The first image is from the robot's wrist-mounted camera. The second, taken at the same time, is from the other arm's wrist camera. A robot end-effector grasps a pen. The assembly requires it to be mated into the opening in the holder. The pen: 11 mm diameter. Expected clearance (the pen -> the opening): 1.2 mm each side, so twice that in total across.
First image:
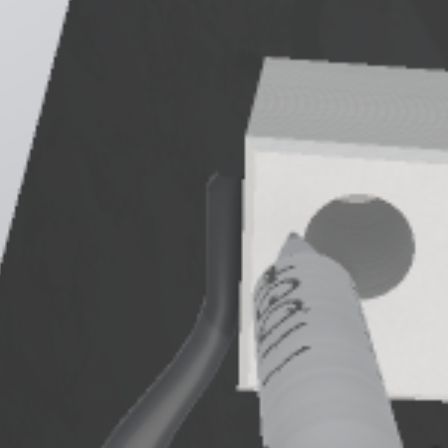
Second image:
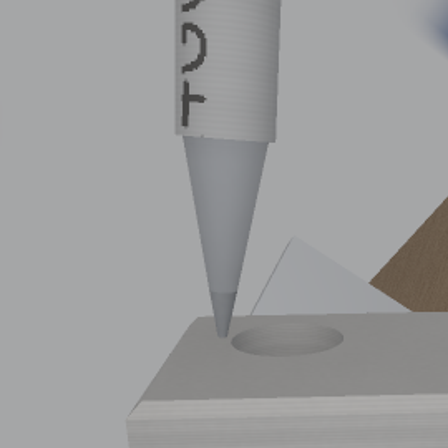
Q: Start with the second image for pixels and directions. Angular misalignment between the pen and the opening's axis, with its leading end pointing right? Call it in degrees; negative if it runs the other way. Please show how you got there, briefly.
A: Leading end at (222, 336)
30 mm back along its center line: (227, 69)
If it were straight, that would be at (200, 67)
The difference has a component of 26.2 px right
At about 9.47 px/mm, that's 26.2 / 9.47 = 2.8 mm
Its back end leans asin(2.8 / 30) = 5° that way, so its leading end points left
=> -5

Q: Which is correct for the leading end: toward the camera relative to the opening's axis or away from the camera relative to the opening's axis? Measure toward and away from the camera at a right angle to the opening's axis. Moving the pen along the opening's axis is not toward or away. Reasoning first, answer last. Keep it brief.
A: The second image: leading end at (222, 336), opening at (287, 338)
The first image: leading end at (293, 236), opening at (358, 248)
Let g be the gap along the axis, d the offset away from the second image's camera, and s the offset to the right in the second image
s ≈ -7.7 mm
In the second image it looks 0.6 mm out along the axis: 0.96 g + 0.29 d + 0.01 s = 0.6
In the first image it looks -1.6 mm out along the axis: 0.34 g - 0.94 d - 0.03 s = -1.6
Solving: g = 0.1 mm, d = 2.0 mm
=> Away
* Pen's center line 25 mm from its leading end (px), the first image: (306, 311)
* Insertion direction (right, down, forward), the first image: [-0.05, -0.45, 0.89]
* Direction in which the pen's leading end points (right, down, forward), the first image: [-0.14, -0.41, 0.90]
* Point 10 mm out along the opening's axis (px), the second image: (283, 255)
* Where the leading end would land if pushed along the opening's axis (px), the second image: (222, 337)
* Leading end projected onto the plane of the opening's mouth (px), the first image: (293, 236)

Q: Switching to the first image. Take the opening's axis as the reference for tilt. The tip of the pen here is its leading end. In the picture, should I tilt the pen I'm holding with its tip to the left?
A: No
